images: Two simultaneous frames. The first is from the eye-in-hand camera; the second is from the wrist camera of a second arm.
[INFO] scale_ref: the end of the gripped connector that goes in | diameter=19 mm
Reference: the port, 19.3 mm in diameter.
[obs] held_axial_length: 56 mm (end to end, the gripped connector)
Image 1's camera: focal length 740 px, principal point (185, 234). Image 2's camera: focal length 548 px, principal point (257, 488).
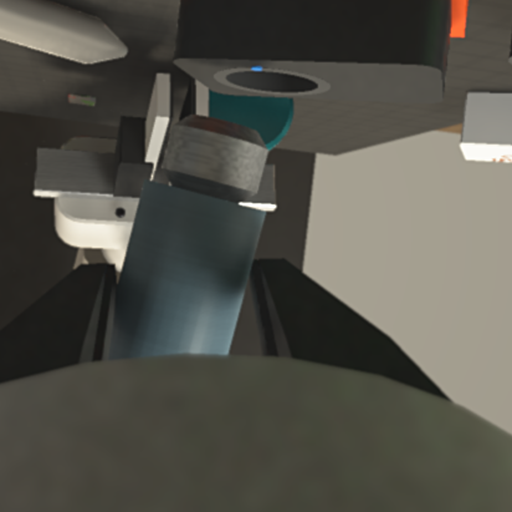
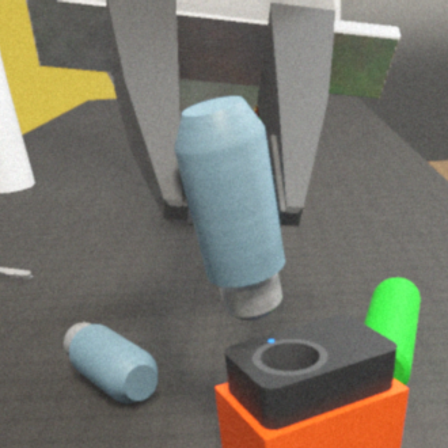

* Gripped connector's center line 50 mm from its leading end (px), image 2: (217, 132)
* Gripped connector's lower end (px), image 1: (224, 123)

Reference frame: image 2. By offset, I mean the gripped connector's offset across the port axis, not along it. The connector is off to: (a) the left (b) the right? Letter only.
a

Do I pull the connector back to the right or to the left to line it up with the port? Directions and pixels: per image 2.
right
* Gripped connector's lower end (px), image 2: (254, 309)
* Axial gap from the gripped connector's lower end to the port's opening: 11.5 mm
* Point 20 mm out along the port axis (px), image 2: (289, 295)
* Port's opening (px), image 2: (290, 356)

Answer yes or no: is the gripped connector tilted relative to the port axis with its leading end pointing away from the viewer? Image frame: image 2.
Yes

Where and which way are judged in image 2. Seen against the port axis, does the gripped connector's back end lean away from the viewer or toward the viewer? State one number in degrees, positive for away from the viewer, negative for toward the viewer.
-4.6
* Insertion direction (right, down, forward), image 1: [0.11, -0.99, 0.00]
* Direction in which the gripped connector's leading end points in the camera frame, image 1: [0.25, -0.97, -0.06]
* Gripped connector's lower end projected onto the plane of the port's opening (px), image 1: (230, 63)

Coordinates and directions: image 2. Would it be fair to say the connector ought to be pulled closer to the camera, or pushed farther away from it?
pulled
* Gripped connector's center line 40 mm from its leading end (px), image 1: (171, 324)
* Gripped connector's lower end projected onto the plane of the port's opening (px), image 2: (256, 342)
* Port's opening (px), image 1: (271, 82)

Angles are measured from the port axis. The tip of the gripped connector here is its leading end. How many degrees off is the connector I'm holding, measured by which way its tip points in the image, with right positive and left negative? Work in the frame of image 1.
8.4°

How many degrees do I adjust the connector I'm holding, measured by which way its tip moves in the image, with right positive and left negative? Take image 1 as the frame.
-8.4°

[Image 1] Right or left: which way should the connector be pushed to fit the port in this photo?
It should be pushed to the right.

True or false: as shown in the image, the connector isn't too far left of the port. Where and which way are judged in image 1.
False
